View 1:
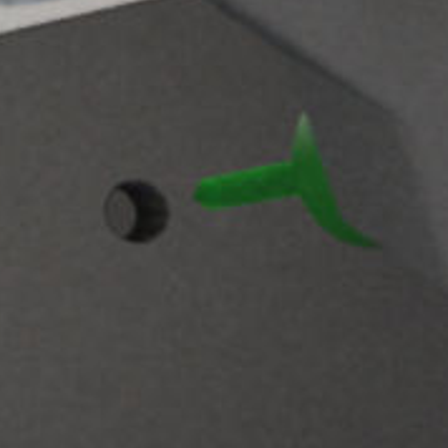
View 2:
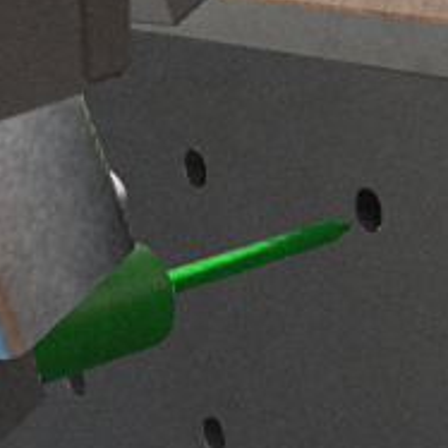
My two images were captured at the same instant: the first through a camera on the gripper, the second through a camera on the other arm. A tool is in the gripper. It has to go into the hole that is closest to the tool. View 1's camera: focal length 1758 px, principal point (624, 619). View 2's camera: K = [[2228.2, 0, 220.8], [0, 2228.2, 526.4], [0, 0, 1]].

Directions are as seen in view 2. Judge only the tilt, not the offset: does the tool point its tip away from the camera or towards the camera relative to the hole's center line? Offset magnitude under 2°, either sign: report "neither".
away
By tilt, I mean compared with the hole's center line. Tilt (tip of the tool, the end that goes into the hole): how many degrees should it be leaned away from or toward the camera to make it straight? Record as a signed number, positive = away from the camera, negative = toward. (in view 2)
-11°
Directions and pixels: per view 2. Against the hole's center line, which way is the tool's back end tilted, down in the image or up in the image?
down
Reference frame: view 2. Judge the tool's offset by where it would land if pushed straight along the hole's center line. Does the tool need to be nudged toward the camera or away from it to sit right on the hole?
Away from it
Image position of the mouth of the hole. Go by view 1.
(137, 212)
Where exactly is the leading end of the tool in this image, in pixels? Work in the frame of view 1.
(194, 197)
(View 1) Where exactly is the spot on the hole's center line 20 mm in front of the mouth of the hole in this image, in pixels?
(175, 209)
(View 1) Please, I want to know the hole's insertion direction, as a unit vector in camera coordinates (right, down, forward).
[-0.38, -0.20, 0.90]
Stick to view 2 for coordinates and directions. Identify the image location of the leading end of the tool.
(351, 224)
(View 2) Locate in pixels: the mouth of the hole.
(367, 210)
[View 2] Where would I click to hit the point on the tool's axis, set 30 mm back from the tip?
(134, 294)
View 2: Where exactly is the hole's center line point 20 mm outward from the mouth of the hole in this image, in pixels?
(204, 247)
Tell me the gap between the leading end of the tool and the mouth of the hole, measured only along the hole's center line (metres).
0.0049 m
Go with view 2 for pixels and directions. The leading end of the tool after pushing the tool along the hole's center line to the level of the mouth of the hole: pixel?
(390, 215)
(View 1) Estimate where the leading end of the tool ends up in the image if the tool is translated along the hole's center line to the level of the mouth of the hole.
(184, 198)
